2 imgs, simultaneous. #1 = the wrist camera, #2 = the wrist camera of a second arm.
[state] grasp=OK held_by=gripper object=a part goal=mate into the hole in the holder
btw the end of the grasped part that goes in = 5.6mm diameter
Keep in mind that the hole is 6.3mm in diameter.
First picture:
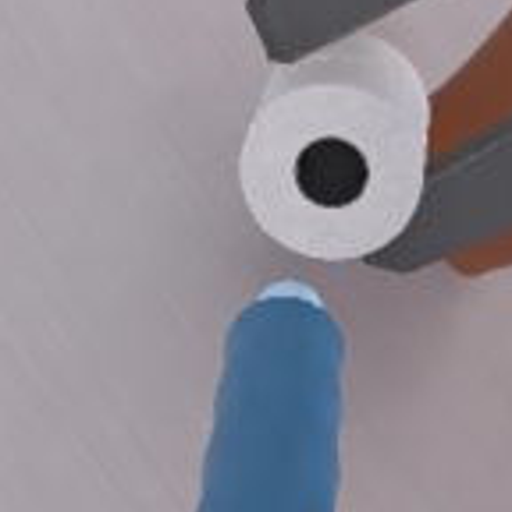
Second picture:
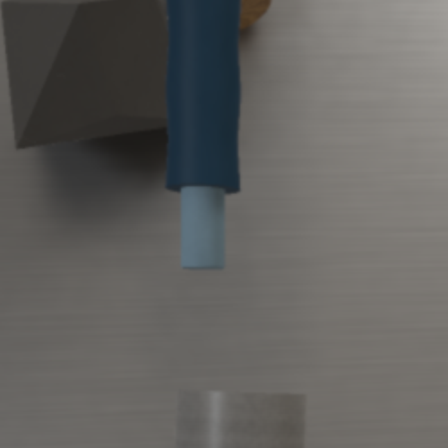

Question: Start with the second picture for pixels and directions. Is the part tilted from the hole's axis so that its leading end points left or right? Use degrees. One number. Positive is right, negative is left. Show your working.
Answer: Leading end at (202, 268)
30 mm back along its center line: (203, 31)
If it were straight, that would be at (209, 34)
The difference has a component of 6.0 px left
At about 7.96 px/mm, that's 6.0 / 7.96 = 0.8 mm
Its back end leans asin(0.8 / 30) = 2° that way, so its leading end points right
Answer: 2
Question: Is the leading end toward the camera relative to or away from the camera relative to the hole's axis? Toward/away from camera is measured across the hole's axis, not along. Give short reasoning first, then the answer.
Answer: The second picture: leading end at (202, 268), hole at (242, 392)
The first picture: leading end at (289, 311), hole at (331, 172)
Let g be the gap along the axis, d the offset away from the second picture's camera, and s the offset to the right in the second picture
s ≈ -5.4 mm
In the second picture it looks 15.8 mm out along the axis: 1.0 g - 0.01 d = 15.8
In the first picture it looks -0.8 mm across the axis (right is positive): -0.72 d - 0.69 s = -0.8
Solving: g = 15.9 mm, d = 6.3 mm
Answer: away
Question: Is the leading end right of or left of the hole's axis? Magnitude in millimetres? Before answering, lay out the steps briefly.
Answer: Leading end at (202, 268), hole at (242, 392)
Gap along the axis ≈ 15.8 mm
Pushed straight in, it lands at (199, 391)
Its miss has a component of 43.3 px left
Scale that way ≈ 7.99 px/mm
Offset = 43.3 / 7.99 = 5.4 mm
Answer: 5.4 mm left
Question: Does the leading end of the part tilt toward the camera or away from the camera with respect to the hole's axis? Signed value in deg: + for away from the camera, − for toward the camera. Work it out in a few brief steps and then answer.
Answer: Leading end at (202, 268)
30 mm back along its center line: (203, 31)
If it were straight, that would be at (209, 34)
The difference has a component of 2.6 px toward the camera
At about 2.45 px/mm, that's 2.6 / 2.45 = 1.1 mm
Its back end leans asin(1.1 / 30) = 2° that way, so its leading end points away from the camera
Answer: 2
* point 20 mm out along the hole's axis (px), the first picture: (316, 236)
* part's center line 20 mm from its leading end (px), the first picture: (279, 396)
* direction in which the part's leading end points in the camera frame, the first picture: [-0.10, -0.36, 0.93]
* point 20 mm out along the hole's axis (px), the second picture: (247, 231)
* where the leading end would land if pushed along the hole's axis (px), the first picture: (303, 256)
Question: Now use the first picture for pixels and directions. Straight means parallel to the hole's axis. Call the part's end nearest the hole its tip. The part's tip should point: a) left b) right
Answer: b
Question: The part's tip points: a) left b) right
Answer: a
